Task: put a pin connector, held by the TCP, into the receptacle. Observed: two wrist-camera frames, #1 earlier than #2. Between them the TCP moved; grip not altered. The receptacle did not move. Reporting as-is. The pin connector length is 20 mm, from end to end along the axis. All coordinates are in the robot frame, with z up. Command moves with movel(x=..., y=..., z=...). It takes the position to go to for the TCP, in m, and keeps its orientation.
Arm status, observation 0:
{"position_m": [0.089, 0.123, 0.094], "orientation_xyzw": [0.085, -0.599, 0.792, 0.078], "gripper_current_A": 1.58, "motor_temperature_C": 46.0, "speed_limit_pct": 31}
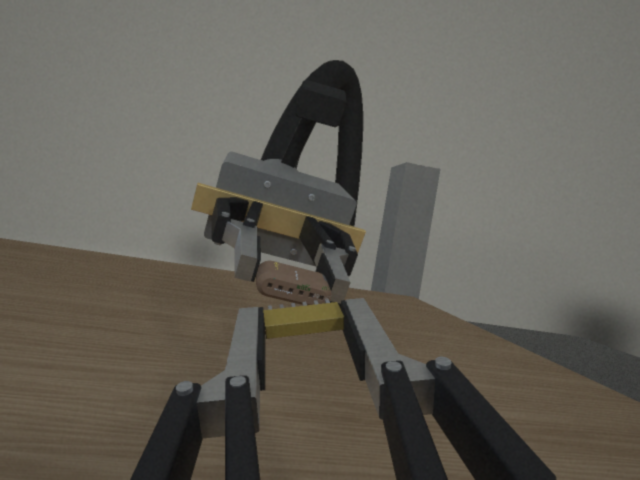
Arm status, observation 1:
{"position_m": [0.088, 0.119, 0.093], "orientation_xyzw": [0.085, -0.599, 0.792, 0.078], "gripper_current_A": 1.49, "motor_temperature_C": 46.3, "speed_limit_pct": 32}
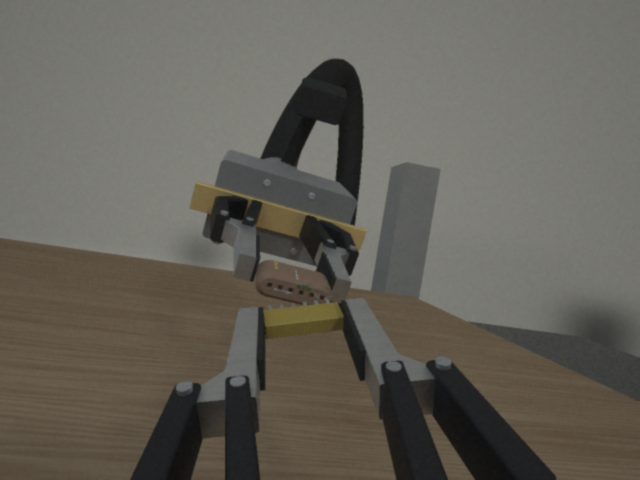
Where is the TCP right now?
[0.088, 0.119, 0.093]
